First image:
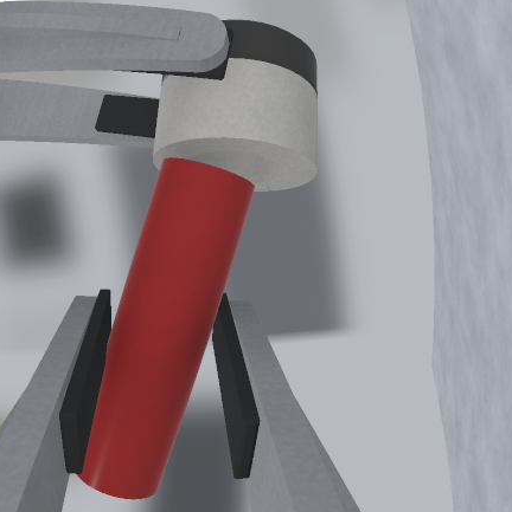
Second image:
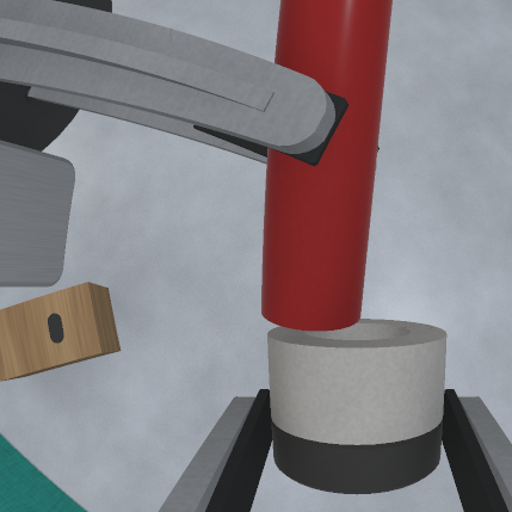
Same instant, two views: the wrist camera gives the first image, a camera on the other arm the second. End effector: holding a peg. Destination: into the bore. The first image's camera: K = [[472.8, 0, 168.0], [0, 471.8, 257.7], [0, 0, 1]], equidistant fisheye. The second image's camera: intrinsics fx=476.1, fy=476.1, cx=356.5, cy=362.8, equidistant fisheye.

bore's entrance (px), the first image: (234, 168)
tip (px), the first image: (208, 174)
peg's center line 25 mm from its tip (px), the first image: (169, 303)
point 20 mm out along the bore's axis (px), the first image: (227, 267)
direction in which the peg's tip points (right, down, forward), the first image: [0.29, -0.96, -0.02]
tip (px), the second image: (311, 312)
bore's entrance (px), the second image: (357, 330)
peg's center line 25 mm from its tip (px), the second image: (320, 169)
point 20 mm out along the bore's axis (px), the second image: (357, 222)
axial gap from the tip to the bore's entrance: 4.0 mm
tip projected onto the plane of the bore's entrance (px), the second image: (311, 334)
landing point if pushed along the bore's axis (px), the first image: (210, 154)
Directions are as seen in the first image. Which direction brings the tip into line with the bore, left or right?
right
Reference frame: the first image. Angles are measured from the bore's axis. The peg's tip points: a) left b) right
b
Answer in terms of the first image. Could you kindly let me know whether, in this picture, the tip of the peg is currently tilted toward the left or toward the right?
The tip is tilted toward the right.
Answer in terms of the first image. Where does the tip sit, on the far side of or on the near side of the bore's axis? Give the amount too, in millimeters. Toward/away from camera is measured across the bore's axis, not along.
near side, 7.6 mm
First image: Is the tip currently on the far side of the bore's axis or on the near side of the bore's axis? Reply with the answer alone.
near side
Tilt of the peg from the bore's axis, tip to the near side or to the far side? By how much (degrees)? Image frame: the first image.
near side, 7.1 deg
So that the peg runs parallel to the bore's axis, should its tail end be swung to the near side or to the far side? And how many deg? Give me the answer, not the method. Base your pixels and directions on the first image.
near side, 7.1 deg
